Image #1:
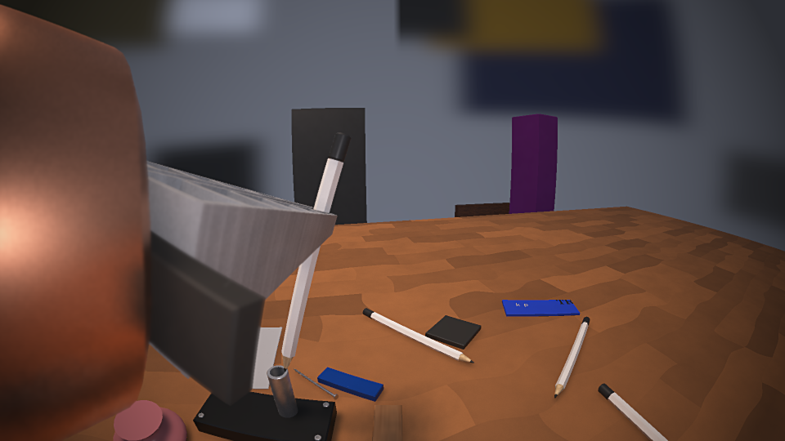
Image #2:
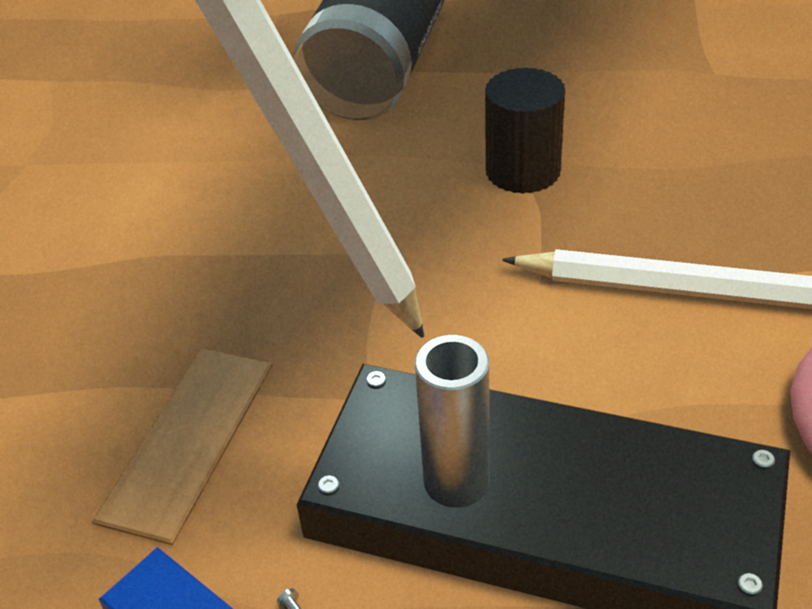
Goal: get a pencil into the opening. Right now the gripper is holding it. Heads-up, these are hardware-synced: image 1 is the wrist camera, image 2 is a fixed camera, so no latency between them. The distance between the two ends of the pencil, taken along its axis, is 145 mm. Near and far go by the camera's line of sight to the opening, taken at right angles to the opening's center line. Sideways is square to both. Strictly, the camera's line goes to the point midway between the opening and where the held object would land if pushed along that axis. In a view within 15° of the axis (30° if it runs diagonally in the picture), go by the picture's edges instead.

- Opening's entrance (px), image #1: (277, 371)
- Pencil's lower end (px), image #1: (284, 371)
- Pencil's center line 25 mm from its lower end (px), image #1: (291, 339)
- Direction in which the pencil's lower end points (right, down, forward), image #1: [-0.28, 0.96, 0.08]
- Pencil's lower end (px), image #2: (422, 336)
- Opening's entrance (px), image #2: (451, 360)
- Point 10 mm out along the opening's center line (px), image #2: (450, 323)
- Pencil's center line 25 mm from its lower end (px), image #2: (371, 247)
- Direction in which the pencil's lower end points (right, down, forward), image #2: [0.37, 0.65, 0.67]
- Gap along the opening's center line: 2.8 mm
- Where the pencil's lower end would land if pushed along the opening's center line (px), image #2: (423, 346)
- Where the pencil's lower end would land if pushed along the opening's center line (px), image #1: (285, 374)
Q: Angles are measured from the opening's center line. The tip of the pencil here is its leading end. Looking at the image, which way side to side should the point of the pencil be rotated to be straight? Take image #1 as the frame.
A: Right
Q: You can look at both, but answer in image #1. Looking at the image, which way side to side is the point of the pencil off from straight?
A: Left
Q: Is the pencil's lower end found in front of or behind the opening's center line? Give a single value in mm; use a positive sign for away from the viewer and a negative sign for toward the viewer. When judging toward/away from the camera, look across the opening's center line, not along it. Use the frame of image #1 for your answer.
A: -4.8
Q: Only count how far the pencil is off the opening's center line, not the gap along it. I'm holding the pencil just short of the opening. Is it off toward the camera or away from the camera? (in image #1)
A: It's off toward the camera.
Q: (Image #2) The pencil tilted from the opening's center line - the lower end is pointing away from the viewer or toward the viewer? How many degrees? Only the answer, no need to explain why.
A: Away, 2 degrees
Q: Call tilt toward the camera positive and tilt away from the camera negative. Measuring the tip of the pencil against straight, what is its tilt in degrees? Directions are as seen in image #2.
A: -2°
